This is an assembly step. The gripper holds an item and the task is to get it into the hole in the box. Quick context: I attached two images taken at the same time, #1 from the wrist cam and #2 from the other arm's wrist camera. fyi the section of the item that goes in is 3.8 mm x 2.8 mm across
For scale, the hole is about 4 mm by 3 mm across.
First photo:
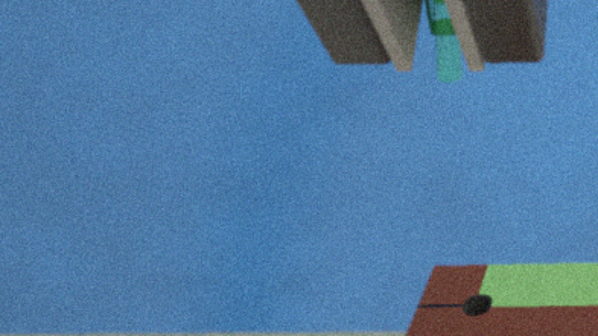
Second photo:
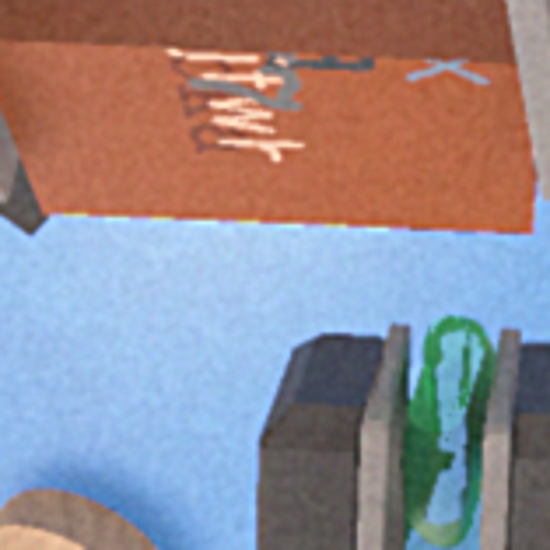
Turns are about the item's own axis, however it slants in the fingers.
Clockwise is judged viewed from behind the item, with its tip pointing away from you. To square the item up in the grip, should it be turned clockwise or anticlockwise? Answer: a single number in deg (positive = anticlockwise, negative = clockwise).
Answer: -12
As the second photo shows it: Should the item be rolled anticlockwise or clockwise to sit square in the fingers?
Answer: anticlockwise
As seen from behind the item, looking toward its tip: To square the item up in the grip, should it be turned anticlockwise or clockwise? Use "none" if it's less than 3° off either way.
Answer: clockwise
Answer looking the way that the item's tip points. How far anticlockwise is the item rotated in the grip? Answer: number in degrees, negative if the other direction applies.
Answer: +12
